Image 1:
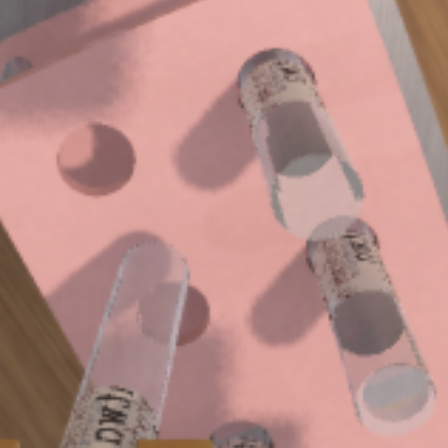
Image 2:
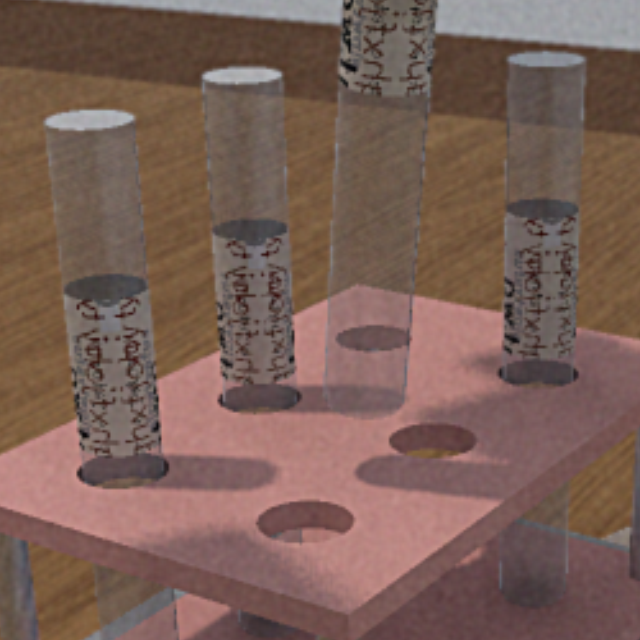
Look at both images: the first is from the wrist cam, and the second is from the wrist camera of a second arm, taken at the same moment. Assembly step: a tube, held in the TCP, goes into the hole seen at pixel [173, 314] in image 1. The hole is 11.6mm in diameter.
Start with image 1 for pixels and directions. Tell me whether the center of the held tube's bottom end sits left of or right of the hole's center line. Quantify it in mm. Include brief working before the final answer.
Tip at (155, 269), hole at (173, 314)
Gap along the axis ≈ 9.1 mm
Pushed straight in, it lands at (155, 244)
Its miss has a component of 16.6 px left
Scale that way ≈ 6.43 px/mm
Offset = 16.6 / 6.43 = 2.6 mm
Answer: Left, 2.6 mm

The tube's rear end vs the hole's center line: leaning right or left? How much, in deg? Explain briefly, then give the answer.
Tip at (155, 269)
30 mm back along its center line: (126, 378)
If it were straight, that would be at (156, 374)
The difference has a component of 29.9 px left
At about 8.16 px/mm, that's 29.9 / 8.16 = 3.7 mm
Its rear end leans asin(3.7 / 30) = 7° that way, so its tip points right
Answer: Left, 7°

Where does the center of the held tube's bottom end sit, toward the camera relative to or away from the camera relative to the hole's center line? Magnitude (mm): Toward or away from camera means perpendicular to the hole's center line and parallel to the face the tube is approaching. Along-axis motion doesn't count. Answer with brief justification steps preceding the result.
Image 1: tip at (155, 269), hole at (173, 314)
Image 2: tip at (364, 402), hole at (432, 440)
Let g be the gap along the axis, d the offset away from image 1's camera, and s the offset to the right in image 1
s ≈ -2.6 mm
In image 1 it looks -6.6 mm out along the axis: 0.47 g + 0.89 d + 0.01 s = -6.6
In image 2 it looks 4.8 mm out along the axis: 0.92 g + 0.23 d + 0.32 s = 4.8
Solving: g = 9.2 mm, d = -12.2 mm
Answer: Toward, 12.2 mm

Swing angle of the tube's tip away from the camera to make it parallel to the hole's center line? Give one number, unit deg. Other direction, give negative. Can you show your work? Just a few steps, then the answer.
Tip at (155, 269)
30 mm back along its center line: (126, 378)
If it were straight, that would be at (156, 374)
The difference has a component of 3.4 px away from the camera
At about 6.99 px/mm, that's 3.4 / 6.99 = 0.5 mm
Its rear end leans asin(0.5 / 30) = 1° that way, so its tip points toward the camera
Answer: 1
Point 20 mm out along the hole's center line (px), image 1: (176, 379)
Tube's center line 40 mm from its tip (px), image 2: (384, 81)
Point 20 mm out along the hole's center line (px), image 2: (432, 293)
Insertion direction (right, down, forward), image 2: [0.01, 0.88, 0.47]
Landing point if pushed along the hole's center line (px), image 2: (365, 469)
